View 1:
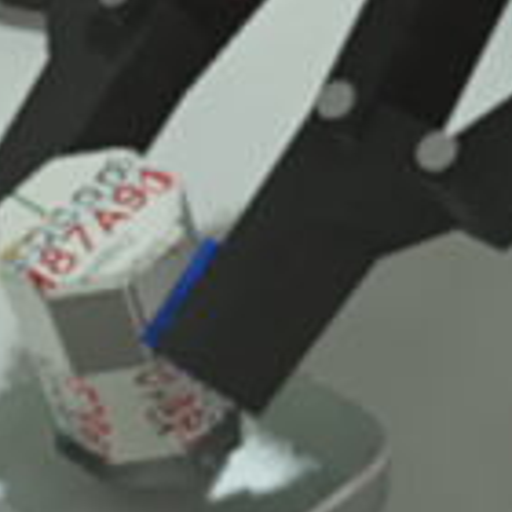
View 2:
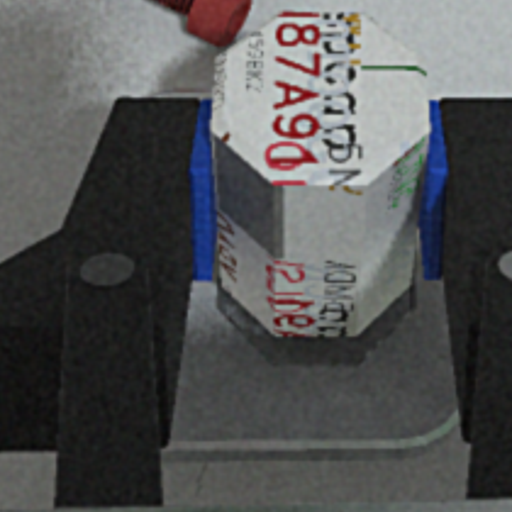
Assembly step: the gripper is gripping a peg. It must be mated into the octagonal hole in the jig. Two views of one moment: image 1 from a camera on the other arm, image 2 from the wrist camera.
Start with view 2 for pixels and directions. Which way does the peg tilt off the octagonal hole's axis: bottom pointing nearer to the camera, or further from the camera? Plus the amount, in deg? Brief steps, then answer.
Bottom at x=316, y=256
30 mm back along its center line: x=321, y=108
If it were straight, that would be at x=317, y=170
The difference has a component of 64.6 px further from the camera
At about 9.1 px/mm, that's 64.6 / 9.1 = 7.1 mm
Its top leans asin(7.1 / 30) = 14° that way, so its bottom points nearer to the camera
Final answer: 14° nearer
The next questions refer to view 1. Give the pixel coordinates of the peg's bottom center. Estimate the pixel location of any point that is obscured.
x=150, y=395
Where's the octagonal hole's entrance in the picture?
x=151, y=420
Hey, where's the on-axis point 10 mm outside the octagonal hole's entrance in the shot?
x=147, y=361
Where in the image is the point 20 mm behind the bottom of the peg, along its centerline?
x=113, y=292
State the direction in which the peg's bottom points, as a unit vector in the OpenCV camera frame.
[0.15, 0.64, 0.75]
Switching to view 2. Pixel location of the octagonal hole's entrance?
x=317, y=266
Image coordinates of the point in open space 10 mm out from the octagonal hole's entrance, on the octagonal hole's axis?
x=318, y=241
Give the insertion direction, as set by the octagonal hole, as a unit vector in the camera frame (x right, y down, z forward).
[-0.08, 0.48, 0.87]
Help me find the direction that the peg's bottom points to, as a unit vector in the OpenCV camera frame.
[-0.08, 0.67, 0.74]
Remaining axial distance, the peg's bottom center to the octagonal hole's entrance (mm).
4.3 mm
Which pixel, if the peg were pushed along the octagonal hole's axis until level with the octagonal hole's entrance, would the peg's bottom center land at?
x=316, y=266
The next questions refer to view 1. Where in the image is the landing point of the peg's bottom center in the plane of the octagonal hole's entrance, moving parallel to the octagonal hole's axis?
x=151, y=420
